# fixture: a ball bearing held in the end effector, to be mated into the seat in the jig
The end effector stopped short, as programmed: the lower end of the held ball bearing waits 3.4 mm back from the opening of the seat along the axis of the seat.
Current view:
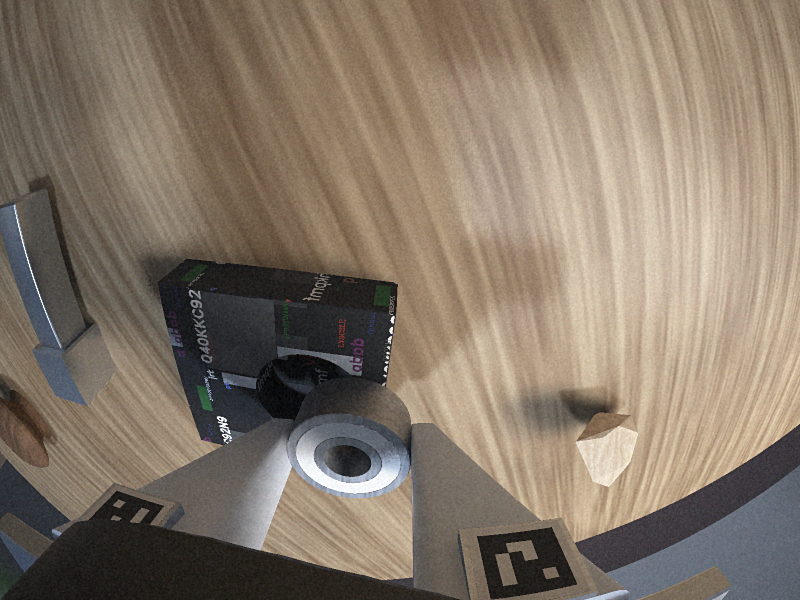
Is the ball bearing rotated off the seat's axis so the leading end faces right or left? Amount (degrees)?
2.3° right

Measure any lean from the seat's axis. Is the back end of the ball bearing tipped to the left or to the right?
left

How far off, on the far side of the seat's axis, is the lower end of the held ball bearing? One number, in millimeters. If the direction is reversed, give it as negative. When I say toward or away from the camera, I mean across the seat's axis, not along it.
+2

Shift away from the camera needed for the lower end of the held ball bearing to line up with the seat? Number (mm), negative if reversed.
-2

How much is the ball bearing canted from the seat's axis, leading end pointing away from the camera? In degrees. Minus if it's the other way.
+6.4
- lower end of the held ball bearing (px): (354, 423)
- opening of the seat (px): (309, 399)
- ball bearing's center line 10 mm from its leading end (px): (350, 446)
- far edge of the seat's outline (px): (304, 433)
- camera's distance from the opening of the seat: 11.2 cm
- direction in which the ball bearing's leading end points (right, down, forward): [0.01, -0.37, 0.93]
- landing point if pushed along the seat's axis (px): (356, 415)
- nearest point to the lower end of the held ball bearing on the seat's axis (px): (307, 407)
